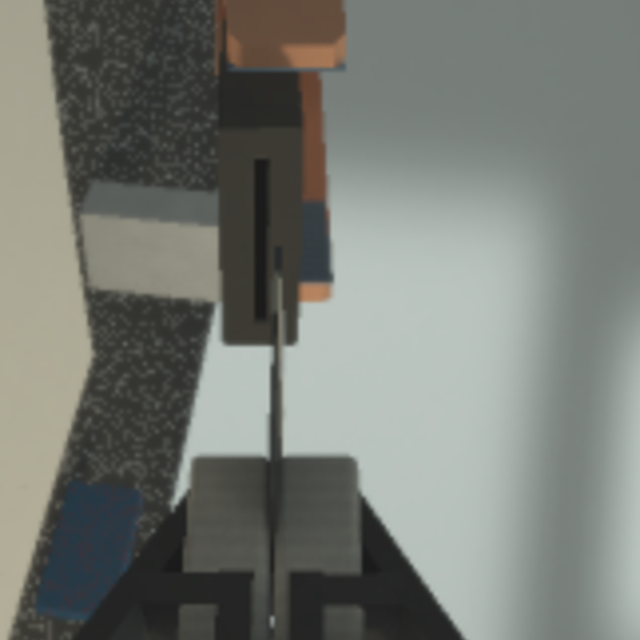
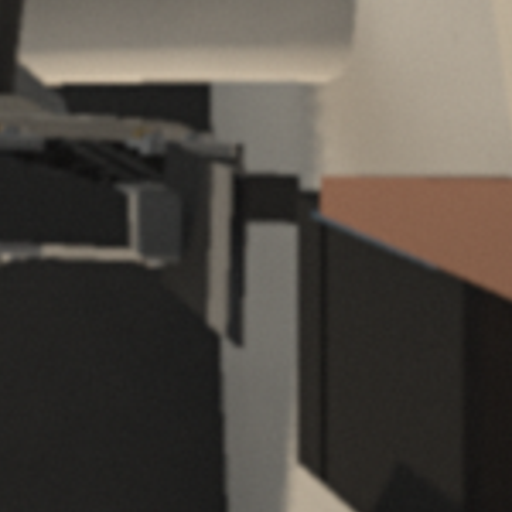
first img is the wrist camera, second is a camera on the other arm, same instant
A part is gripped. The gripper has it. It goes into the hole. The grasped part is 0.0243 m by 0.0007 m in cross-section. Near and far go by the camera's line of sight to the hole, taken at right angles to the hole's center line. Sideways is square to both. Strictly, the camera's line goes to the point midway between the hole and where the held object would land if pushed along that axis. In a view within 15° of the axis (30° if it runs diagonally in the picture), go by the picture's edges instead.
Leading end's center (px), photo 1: (280, 336)
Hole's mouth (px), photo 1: (260, 245)
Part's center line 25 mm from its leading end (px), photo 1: (274, 519)
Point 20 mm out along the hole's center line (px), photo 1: (263, 358)
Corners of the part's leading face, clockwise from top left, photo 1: (274, 249), (282, 249), (285, 411), (278, 411)
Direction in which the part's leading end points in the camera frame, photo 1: [0.00, -0.53, 0.85]
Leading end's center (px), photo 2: (243, 262)
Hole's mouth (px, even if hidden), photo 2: (337, 327)
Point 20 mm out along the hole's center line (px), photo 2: (252, 277)
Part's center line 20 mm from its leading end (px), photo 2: (187, 225)
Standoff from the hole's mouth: 19.1 mm
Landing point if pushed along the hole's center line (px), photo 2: (322, 307)
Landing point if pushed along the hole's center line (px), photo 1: (275, 229)

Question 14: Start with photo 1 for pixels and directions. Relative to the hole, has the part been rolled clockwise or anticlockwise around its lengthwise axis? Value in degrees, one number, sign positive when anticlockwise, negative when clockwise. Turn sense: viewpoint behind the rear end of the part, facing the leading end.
2

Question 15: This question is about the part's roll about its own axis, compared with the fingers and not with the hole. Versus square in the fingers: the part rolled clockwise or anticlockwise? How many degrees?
0 degrees

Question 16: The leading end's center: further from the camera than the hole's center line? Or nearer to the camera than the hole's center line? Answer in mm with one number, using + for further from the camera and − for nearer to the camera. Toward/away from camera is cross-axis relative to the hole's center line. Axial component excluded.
-2.4

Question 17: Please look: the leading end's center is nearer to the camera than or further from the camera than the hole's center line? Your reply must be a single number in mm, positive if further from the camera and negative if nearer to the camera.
-2.4

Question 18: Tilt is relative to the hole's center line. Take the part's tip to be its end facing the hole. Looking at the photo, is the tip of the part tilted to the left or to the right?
To the right.

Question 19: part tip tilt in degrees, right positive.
3
